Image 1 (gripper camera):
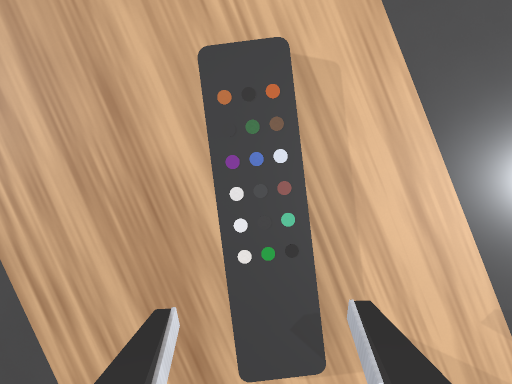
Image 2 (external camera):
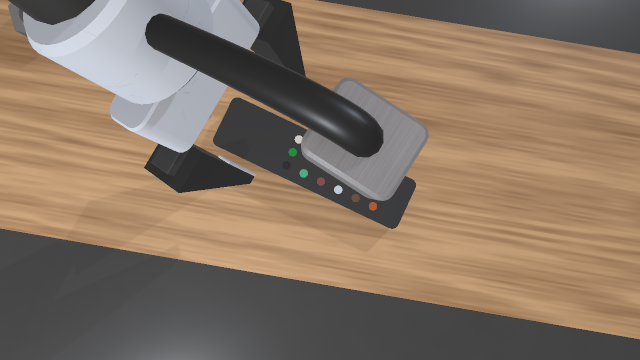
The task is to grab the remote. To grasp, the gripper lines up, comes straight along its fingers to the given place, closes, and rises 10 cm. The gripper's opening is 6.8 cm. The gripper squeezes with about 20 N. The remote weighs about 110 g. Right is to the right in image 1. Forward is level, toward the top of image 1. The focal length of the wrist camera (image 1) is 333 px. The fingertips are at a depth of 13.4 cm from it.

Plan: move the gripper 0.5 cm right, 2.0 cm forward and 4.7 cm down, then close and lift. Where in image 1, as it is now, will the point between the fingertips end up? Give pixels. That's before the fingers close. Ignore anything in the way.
(269, 239)

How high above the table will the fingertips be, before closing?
0.6 cm

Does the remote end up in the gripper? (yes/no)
yes
